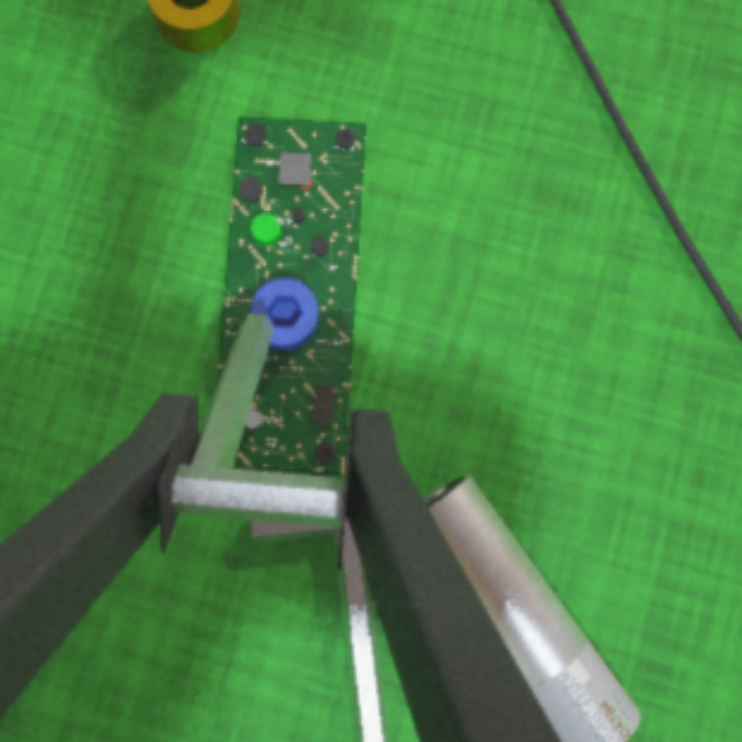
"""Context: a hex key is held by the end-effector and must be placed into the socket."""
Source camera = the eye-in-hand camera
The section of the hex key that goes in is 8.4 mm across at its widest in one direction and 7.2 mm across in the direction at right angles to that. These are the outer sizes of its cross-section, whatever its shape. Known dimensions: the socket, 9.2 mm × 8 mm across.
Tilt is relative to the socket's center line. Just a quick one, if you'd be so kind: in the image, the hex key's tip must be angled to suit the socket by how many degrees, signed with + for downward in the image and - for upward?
+32°

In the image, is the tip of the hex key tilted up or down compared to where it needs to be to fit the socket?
up

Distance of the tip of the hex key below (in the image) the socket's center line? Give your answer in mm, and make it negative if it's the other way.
6.2

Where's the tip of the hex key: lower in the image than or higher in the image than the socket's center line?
Lower

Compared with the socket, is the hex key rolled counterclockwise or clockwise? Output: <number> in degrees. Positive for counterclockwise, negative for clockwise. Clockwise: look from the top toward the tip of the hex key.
0

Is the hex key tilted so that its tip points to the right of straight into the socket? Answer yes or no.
yes

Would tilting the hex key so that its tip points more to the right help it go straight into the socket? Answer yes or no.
no
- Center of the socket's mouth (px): [284, 311]
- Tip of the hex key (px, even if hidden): [257, 327]
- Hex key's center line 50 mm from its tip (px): [221, 430]
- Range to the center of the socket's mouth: 23.8 cm
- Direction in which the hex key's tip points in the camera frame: [0.11, -0.40, 0.91]

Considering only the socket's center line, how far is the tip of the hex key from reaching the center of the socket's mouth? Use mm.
Can't tell exactly from nearly end-on: about 10 to 35 mm. A side view would settle it.
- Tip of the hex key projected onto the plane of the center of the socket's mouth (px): [260, 335]
